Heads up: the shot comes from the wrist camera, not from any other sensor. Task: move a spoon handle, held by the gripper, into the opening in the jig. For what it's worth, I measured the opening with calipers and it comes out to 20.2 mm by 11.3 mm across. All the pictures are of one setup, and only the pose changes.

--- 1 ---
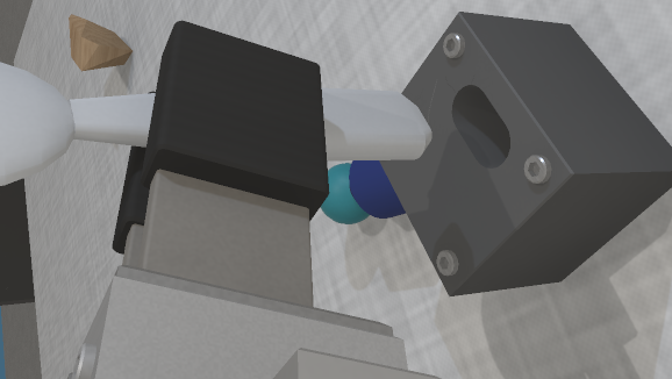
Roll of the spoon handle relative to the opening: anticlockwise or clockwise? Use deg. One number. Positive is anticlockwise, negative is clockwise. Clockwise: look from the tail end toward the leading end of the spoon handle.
0.0
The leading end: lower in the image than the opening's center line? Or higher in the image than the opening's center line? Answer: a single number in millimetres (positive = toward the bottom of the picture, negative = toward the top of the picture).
0.0
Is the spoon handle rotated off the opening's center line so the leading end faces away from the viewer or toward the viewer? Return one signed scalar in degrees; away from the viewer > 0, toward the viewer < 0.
0.0

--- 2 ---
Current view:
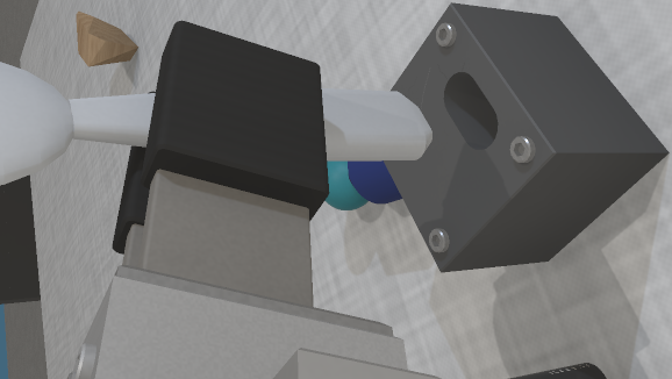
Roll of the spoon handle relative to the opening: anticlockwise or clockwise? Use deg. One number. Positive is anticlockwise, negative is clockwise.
0.0
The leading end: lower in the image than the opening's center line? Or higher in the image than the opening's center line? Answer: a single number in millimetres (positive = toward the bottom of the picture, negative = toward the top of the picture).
3.6
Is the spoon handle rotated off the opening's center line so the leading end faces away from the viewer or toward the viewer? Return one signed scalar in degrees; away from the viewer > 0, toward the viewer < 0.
-0.2
